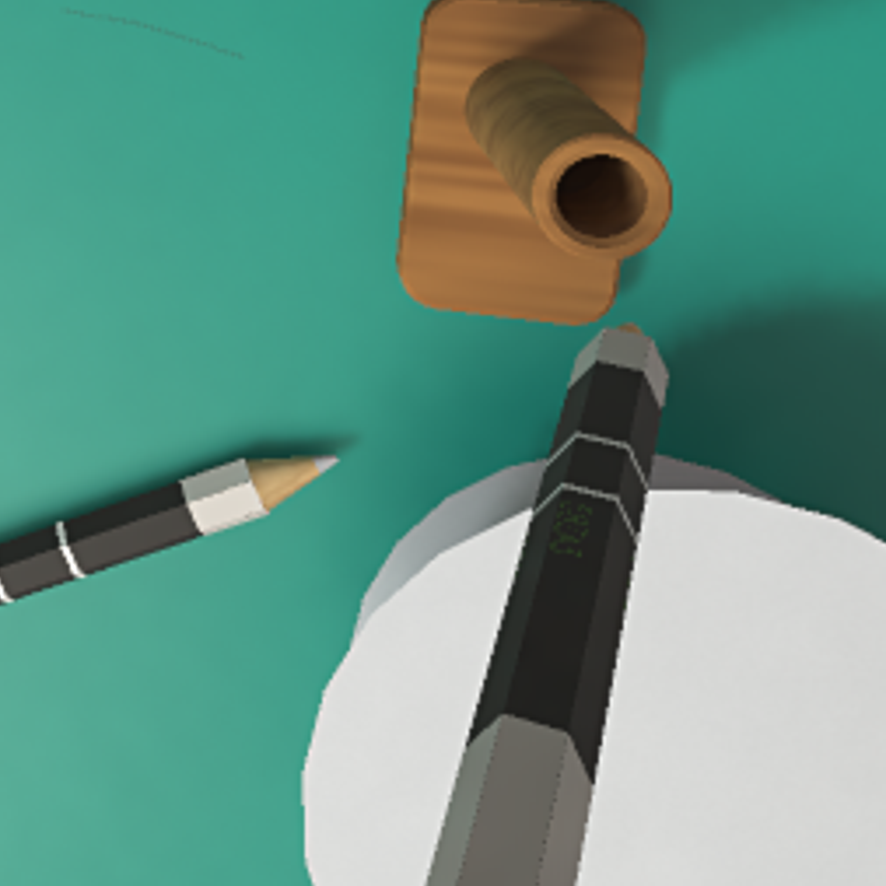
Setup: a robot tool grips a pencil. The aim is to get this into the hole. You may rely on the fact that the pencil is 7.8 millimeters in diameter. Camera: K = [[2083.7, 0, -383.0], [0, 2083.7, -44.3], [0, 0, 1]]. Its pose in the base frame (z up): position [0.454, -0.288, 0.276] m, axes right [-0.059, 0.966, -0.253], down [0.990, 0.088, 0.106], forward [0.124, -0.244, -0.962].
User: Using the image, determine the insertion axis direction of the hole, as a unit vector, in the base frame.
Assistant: [0.00, 0.00, -1.00]
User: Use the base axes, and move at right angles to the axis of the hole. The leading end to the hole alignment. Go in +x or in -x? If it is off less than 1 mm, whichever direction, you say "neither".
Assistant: -x
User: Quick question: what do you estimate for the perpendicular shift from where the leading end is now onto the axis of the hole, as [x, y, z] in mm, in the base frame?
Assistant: [-11.9, -3.5, 0.0]
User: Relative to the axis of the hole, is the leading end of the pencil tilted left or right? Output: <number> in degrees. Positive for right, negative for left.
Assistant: 15
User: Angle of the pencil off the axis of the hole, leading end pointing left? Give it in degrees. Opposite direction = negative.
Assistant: -15
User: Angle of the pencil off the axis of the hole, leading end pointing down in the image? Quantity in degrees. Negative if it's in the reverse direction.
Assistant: -6
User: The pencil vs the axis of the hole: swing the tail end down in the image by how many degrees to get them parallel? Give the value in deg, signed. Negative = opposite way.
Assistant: -6
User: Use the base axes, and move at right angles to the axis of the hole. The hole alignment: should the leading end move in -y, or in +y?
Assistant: -y
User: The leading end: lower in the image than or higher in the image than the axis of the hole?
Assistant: lower
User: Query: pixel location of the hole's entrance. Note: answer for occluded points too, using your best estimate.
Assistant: [602, 198]
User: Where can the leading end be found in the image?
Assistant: [631, 325]
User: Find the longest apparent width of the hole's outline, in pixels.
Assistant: 93
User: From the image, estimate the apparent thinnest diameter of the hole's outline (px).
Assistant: 83
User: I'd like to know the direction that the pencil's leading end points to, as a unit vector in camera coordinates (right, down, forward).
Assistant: [0.49, -0.20, 0.85]
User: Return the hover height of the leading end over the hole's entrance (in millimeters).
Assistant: 2.1
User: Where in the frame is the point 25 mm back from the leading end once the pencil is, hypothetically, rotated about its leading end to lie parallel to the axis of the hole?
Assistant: [693, 405]
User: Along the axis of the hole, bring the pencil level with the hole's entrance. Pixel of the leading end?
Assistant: [627, 319]
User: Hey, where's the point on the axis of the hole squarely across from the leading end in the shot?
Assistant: [607, 202]
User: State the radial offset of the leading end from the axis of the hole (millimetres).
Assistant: 12.5
